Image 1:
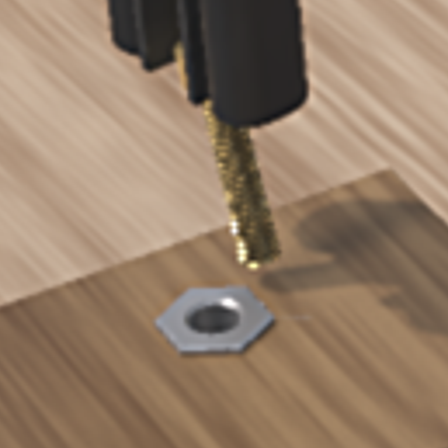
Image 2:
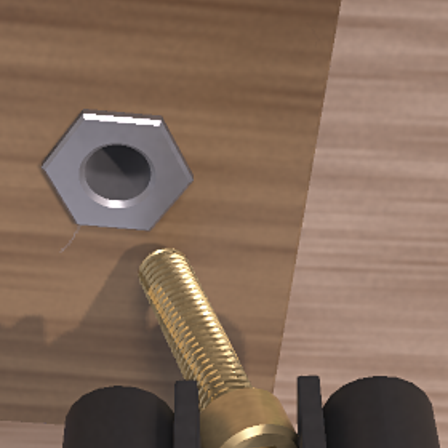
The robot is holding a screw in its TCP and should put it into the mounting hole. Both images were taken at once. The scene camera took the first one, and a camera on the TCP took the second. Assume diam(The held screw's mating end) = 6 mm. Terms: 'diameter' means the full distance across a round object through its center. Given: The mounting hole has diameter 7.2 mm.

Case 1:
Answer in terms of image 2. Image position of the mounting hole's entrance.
(117, 176)
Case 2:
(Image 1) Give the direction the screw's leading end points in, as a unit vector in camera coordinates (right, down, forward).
[0.24, 0.96, 0.18]
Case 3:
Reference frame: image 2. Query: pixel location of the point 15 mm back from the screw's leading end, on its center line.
(202, 351)
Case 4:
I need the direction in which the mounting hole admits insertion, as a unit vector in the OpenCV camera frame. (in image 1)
[0.09, 0.90, 0.43]
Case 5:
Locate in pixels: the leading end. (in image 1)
(261, 259)
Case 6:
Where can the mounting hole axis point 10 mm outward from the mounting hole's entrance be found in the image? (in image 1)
(207, 255)
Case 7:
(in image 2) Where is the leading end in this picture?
(162, 268)
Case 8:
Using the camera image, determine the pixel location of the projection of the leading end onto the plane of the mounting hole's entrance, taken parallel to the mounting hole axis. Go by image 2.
(163, 258)
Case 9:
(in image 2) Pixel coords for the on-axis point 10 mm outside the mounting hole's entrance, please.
(112, 228)
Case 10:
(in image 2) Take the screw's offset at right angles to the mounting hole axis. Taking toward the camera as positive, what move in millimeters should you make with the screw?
11 mm
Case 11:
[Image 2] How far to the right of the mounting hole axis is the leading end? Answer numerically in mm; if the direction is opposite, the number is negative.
6
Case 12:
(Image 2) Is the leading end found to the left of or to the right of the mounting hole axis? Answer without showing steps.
Right
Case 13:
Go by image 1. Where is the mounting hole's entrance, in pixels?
(214, 316)
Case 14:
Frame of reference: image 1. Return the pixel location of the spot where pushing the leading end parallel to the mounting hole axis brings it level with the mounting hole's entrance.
(262, 271)
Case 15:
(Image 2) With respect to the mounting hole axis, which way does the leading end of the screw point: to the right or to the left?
Left
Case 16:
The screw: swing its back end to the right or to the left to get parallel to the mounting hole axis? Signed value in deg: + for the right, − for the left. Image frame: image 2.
-17
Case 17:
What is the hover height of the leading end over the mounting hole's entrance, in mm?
2 mm
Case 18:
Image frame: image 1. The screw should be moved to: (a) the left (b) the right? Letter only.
a
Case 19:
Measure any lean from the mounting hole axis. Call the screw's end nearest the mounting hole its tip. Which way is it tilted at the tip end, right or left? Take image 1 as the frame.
right
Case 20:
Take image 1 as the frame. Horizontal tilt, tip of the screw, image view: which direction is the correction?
Left
